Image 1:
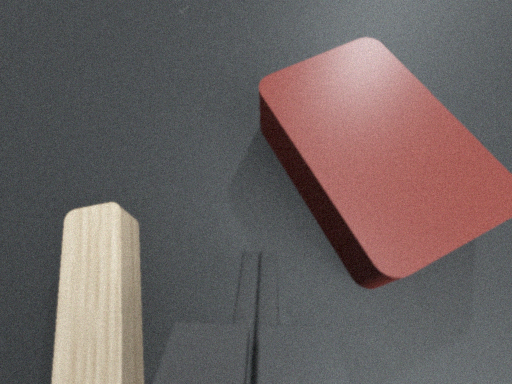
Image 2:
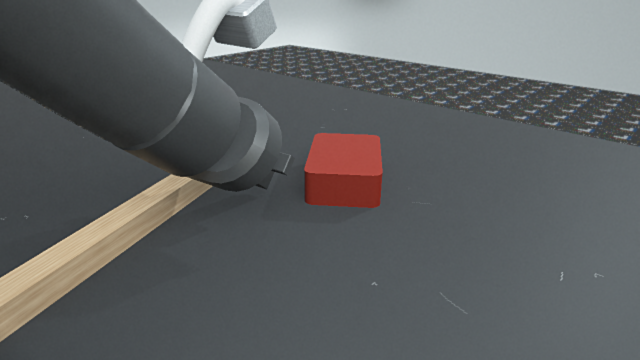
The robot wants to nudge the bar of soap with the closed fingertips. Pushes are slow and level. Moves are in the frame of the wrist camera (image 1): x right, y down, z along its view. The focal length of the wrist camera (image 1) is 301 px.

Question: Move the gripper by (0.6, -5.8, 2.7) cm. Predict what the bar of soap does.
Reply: It slides, and turns clockwise by about 10° (seen from above).
